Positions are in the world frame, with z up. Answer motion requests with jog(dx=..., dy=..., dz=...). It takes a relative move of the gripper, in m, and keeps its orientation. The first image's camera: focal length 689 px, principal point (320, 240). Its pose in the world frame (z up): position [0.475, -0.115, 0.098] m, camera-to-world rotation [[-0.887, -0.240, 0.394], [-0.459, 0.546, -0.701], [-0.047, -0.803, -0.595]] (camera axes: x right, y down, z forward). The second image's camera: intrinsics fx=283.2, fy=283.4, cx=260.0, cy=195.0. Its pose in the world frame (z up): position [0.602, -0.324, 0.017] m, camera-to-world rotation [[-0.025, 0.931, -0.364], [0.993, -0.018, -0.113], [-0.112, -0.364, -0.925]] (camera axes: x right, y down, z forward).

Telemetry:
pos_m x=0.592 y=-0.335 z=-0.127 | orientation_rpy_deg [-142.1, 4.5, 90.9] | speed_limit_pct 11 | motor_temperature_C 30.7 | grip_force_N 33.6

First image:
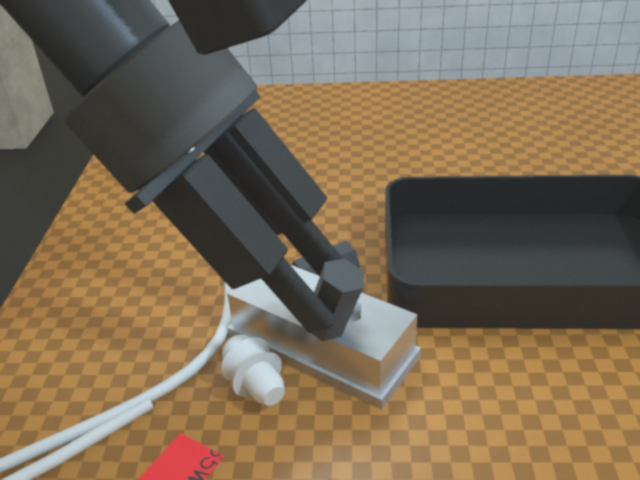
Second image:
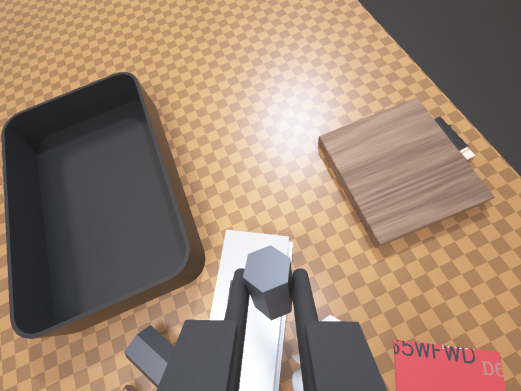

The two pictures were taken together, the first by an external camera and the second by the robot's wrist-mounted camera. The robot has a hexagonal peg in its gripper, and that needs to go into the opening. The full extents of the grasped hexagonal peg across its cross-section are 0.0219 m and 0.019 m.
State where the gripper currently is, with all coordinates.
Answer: x=0.592 y=-0.335 z=-0.127

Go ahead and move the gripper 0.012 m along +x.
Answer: jog(dx=0.012, dy=0.000, dz=0.000)

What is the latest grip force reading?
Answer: 33.6 N

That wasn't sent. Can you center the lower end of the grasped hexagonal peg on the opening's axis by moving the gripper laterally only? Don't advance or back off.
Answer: jog(dx=-0.003, dy=-0.016, dz=0.000)
